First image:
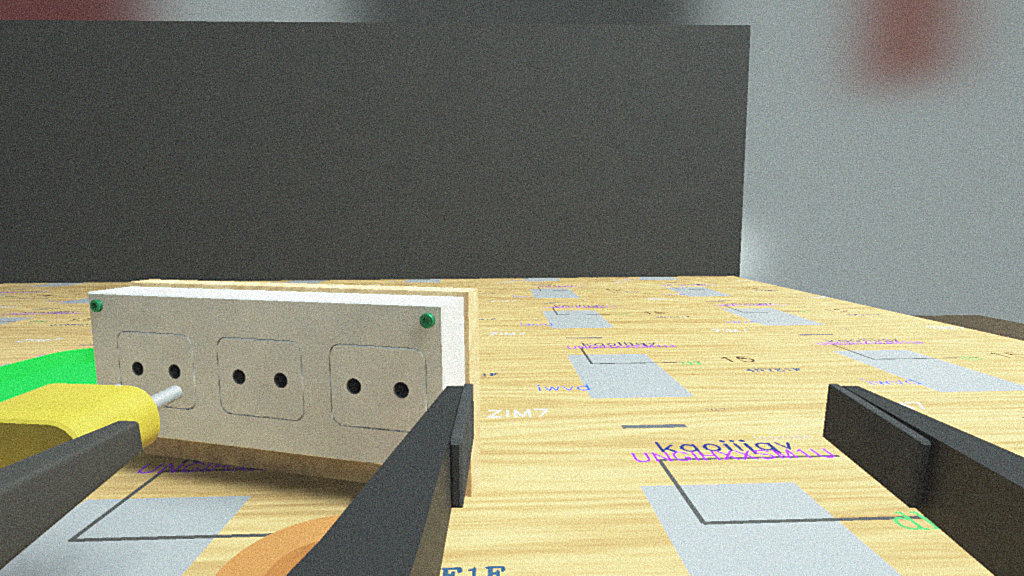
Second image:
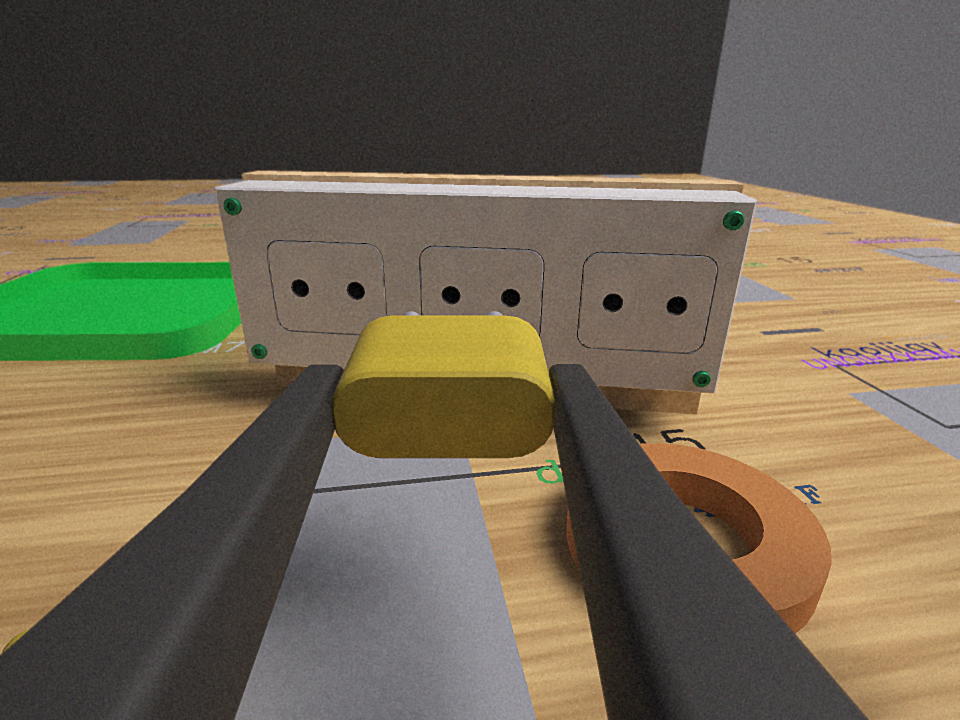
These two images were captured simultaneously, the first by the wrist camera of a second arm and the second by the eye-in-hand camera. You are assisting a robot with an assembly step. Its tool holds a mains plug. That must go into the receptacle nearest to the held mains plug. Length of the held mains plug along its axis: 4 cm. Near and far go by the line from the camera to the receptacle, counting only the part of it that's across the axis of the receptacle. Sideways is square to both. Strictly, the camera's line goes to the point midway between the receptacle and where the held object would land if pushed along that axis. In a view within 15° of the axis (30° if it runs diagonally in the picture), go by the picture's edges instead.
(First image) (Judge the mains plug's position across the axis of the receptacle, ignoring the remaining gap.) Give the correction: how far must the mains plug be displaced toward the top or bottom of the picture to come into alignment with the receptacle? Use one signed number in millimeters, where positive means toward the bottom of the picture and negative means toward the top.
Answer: +8.9 mm

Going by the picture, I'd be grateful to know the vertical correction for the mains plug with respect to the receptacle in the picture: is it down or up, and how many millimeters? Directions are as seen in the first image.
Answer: Down, 8.9 mm

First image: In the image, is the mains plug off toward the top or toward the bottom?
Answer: Top

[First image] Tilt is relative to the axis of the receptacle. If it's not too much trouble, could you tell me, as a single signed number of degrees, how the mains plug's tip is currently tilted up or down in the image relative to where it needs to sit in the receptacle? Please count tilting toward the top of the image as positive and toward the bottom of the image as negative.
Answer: +6°

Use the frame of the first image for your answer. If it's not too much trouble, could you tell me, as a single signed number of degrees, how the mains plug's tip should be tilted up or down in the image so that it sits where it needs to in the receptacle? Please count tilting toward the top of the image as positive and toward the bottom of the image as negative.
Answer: -6°

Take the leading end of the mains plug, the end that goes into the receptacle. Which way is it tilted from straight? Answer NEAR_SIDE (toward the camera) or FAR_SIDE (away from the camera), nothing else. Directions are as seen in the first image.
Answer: FAR_SIDE

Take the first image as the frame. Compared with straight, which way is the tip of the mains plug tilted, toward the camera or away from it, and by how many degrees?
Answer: Away from the camera, 6°
